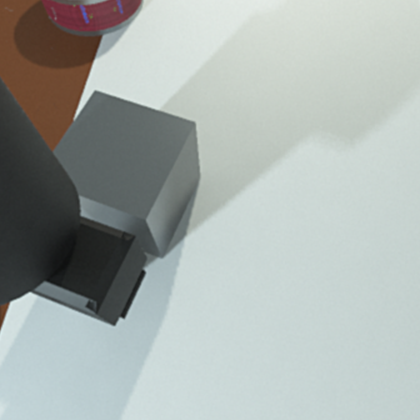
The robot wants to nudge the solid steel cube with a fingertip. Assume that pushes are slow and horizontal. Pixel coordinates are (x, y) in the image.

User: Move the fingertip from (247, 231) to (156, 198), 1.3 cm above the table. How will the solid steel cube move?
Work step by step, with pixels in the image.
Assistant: In the image, it goes mostly left.
The center of mass is at (130, 178). Projected to the push's height, it's at (136, 192).
The push's line passes through the center of mass.
Pushing left, through the center of mass, slides it with almost no turn.
Answer: It slides along with almost no turn.
